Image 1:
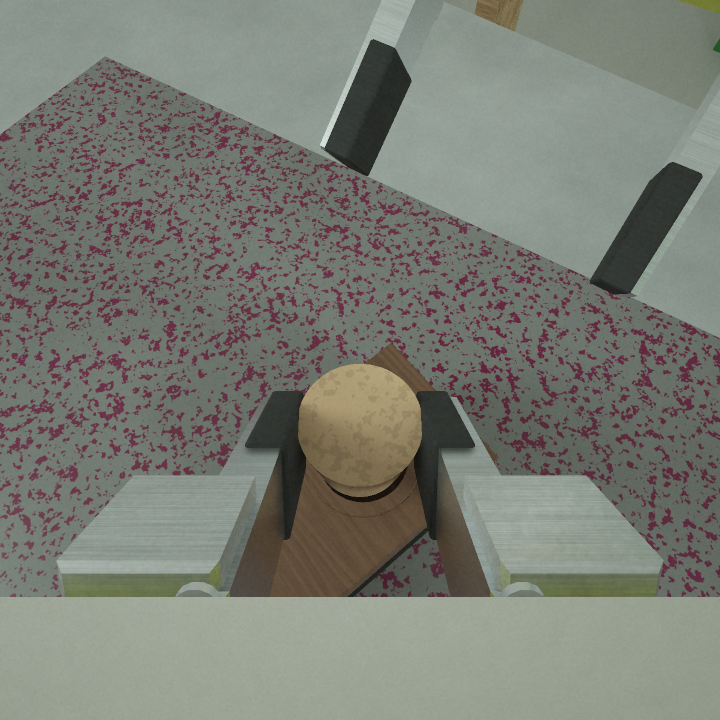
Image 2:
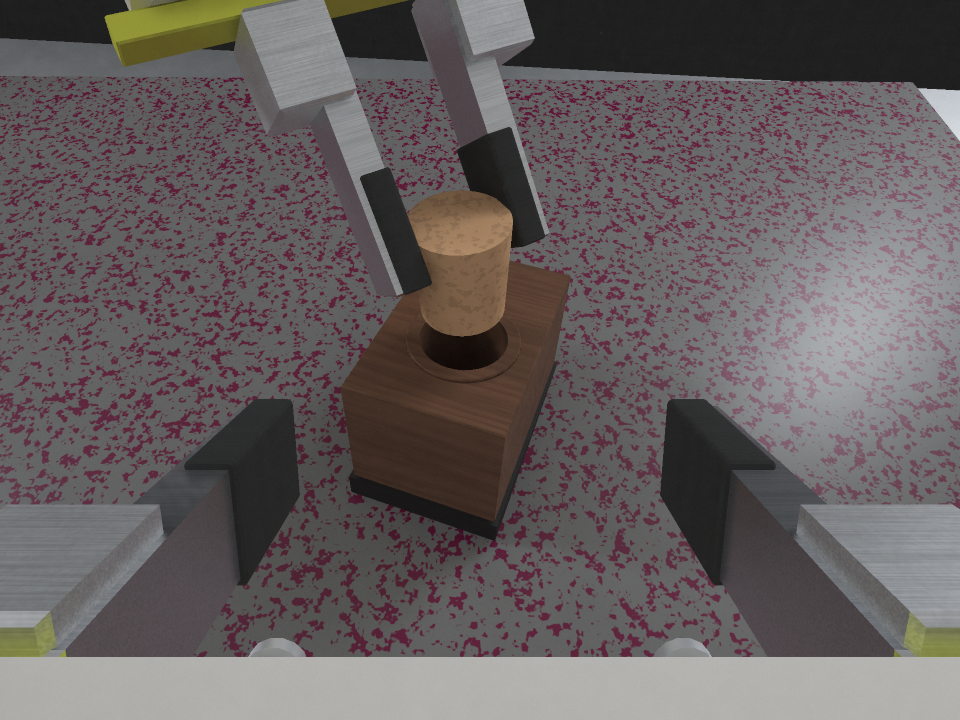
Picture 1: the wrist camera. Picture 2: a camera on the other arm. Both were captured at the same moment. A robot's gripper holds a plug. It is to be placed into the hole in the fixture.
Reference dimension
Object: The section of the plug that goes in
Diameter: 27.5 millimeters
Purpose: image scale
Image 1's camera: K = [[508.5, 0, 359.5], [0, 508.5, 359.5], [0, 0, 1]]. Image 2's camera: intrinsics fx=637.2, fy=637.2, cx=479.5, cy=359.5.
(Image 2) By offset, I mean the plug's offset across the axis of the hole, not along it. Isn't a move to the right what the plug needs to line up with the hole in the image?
Yes

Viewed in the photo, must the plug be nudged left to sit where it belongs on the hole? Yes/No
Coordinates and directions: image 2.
No

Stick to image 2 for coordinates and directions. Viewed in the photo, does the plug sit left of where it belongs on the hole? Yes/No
Yes

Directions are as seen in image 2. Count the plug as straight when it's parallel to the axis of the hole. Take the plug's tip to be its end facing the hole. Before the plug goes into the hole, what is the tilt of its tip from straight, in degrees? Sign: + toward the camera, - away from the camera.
-2°

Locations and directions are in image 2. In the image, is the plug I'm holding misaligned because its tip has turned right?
Yes

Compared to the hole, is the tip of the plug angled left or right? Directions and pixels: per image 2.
Right.

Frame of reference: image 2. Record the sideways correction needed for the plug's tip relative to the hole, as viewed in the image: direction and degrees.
Left, 4°

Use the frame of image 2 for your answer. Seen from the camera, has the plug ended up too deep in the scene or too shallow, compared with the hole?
Too deep

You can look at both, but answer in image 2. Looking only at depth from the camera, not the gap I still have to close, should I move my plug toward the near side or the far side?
Toward the near side.
